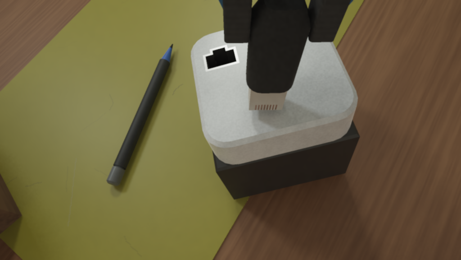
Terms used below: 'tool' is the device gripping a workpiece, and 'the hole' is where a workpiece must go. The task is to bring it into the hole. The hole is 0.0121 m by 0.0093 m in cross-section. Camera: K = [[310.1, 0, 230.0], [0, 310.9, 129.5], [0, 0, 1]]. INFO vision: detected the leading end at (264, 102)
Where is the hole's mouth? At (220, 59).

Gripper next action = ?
Swing the workpiece's upper end 9.6° left and 4.7° farther from the camera, pivoting on its leading end. Roll it 10.2° counterclockwise, as seen from its upper end. Move the workpiece 12.1 mm left and 27.2 mm farther from the camera. Then slide it straight in.

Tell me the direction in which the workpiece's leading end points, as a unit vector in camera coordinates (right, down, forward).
[0.01, 0.43, 0.90]

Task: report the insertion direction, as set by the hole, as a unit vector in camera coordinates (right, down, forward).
[0.19, 0.46, 0.87]

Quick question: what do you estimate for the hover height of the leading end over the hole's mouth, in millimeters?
2.4

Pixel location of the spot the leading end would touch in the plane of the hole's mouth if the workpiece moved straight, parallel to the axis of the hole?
(265, 105)
